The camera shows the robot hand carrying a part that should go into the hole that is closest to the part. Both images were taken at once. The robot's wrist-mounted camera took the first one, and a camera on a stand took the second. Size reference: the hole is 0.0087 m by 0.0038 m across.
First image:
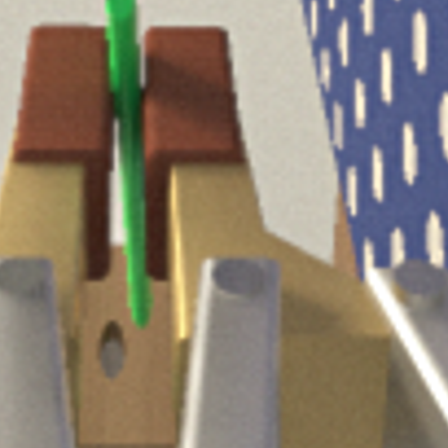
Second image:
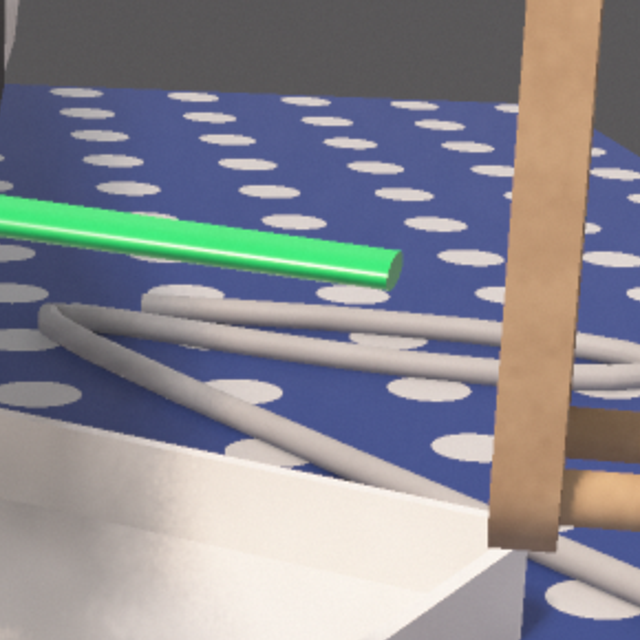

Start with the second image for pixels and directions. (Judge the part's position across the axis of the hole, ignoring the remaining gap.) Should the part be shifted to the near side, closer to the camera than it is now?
No
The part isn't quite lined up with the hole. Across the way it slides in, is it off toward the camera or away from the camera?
toward
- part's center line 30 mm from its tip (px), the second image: (59, 224)
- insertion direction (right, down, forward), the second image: [0.99, 0.08, 0.08]
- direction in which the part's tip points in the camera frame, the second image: [0.99, 0.14, 0.02]
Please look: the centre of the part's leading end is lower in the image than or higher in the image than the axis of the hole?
lower
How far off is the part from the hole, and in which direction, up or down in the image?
4.5 mm down
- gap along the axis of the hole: 10.4 mm
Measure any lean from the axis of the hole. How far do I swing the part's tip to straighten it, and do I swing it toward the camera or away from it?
3.8°, away from the camera
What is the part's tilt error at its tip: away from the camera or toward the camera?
The tip is off by 3.8° toward the camera.
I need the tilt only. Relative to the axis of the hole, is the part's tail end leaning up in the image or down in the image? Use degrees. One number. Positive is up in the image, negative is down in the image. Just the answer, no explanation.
3.1
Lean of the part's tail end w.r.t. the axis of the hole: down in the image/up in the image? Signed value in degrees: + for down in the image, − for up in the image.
-3.1
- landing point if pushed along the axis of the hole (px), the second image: (512, 280)
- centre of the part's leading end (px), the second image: (394, 270)
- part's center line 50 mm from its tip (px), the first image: (129, 113)
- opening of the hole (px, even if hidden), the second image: (517, 230)
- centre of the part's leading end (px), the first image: (141, 299)
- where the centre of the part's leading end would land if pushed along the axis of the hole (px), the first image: (140, 335)
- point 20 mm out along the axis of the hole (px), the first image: (111, 278)
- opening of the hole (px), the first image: (112, 349)
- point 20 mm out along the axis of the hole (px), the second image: (292, 211)
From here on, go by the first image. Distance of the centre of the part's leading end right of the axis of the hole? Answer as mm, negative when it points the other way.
4.2
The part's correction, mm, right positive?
-4.2 mm
